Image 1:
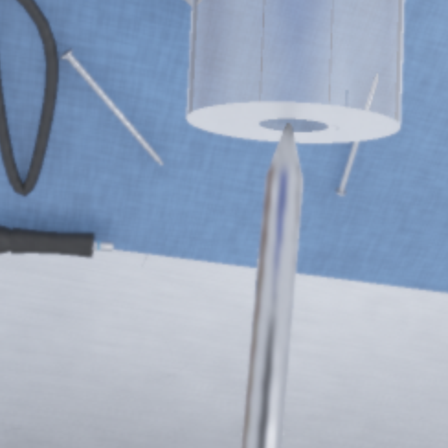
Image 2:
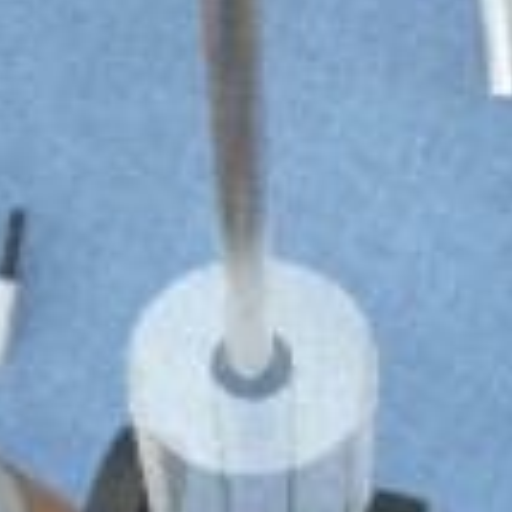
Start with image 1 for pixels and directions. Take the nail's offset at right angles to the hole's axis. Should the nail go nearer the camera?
No
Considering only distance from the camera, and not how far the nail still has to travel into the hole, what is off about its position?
It is too close to the camera
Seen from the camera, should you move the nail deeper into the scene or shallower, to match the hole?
Deeper
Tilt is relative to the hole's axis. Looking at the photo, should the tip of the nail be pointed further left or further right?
It should be pointed further left.
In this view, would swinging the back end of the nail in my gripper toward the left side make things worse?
Yes
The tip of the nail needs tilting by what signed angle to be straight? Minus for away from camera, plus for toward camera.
+6.4°
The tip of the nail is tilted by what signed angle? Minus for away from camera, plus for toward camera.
-6.4°
